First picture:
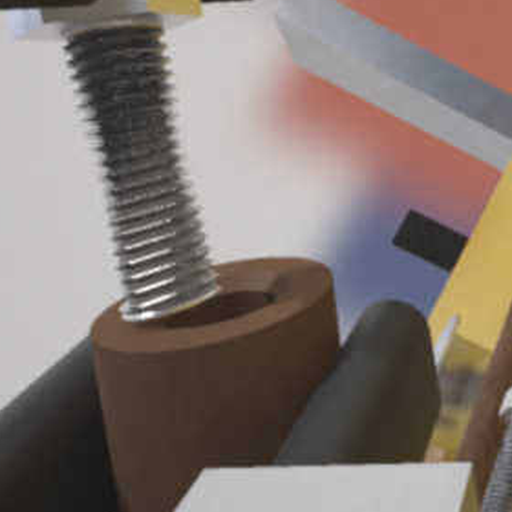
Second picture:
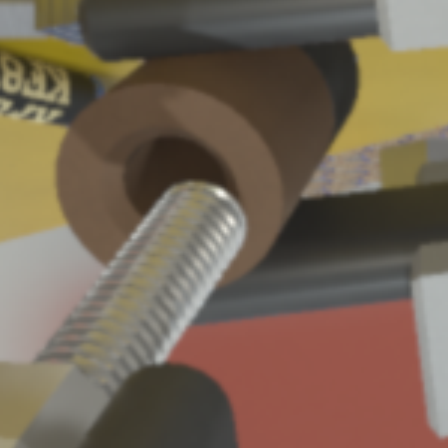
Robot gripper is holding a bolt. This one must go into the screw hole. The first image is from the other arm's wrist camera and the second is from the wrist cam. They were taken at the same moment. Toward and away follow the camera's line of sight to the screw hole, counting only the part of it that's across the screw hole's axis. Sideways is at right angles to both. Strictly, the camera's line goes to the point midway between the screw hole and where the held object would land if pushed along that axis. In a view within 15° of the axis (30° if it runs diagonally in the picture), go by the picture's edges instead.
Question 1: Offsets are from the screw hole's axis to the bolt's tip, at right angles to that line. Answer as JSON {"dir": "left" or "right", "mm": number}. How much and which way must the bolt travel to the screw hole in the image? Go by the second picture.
{"dir": "left", "mm": 3.9}
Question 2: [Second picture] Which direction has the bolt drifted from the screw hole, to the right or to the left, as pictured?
It has drifted to the right.
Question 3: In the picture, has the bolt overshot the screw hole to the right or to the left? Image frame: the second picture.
It has overshot to the right.
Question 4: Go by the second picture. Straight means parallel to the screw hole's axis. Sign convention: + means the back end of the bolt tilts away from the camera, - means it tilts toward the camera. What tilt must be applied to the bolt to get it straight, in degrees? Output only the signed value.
-10
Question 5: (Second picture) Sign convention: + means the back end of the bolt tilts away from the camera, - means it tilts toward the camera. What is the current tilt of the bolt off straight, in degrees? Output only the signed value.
+10
